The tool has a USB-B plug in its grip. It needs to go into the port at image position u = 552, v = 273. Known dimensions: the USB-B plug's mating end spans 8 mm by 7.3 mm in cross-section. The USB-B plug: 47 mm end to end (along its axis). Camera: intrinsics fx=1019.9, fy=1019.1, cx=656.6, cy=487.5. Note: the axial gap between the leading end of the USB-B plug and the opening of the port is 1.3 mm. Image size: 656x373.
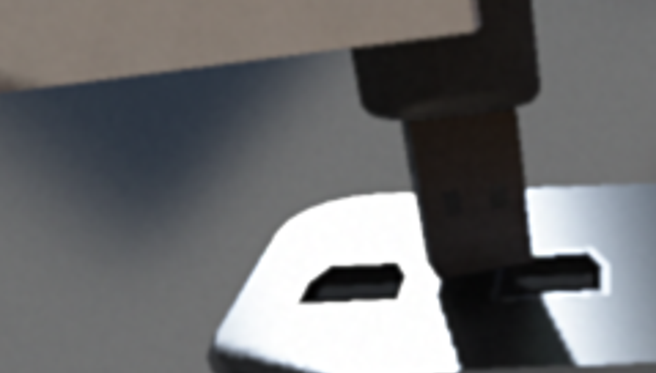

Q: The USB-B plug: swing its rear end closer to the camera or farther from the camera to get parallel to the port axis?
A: Closer
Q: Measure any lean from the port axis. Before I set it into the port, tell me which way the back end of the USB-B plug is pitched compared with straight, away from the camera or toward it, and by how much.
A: Away from the camera by 7°
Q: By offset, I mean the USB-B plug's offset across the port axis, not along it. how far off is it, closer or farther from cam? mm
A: farther, 1.4 mm
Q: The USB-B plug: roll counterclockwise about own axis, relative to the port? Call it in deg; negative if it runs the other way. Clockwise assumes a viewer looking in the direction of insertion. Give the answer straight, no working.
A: 19
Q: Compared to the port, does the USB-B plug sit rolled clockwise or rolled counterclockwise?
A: Counterclockwise
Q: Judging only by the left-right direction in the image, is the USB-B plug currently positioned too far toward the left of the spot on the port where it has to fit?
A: Yes
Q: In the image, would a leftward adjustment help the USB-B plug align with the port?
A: No
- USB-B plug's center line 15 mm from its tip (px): [447, 61]
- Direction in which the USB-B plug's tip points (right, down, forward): [0.05, 0.86, 0.51]
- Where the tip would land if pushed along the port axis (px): [477, 273]
